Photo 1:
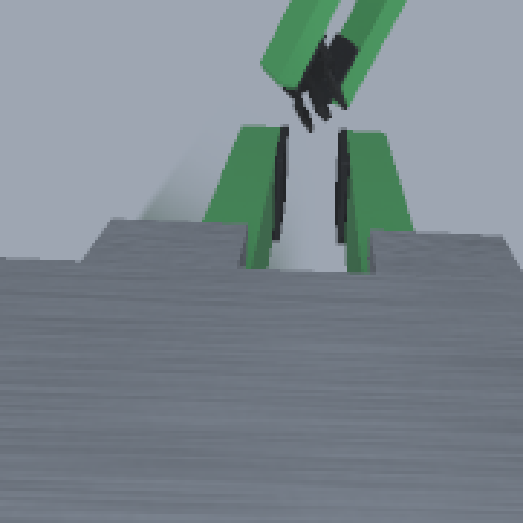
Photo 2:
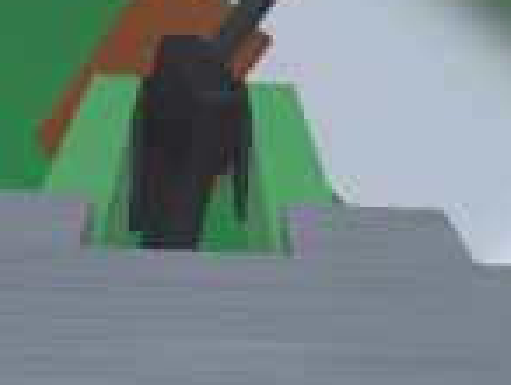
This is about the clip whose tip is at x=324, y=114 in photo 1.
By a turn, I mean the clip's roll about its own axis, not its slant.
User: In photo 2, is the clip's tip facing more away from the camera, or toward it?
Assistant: Away

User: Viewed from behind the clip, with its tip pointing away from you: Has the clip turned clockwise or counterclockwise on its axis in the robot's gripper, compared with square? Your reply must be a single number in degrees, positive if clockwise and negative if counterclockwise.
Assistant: -23

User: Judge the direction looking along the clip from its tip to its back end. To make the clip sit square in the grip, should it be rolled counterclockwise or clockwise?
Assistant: Counterclockwise

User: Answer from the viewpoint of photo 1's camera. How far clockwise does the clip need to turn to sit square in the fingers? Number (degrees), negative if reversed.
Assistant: -23

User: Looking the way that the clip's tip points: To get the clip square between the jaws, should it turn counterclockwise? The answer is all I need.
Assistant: No
